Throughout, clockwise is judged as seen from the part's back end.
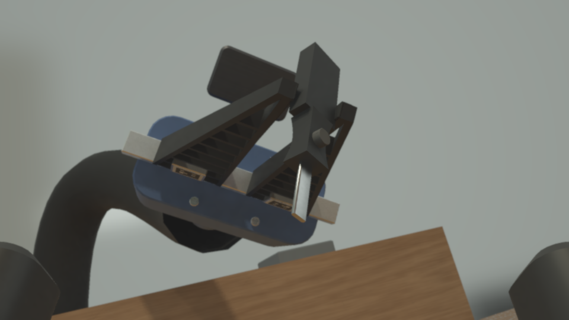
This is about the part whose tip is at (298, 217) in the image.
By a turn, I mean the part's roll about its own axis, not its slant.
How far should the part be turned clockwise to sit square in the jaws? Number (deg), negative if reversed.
+26
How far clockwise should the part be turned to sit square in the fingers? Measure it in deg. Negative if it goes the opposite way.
+26
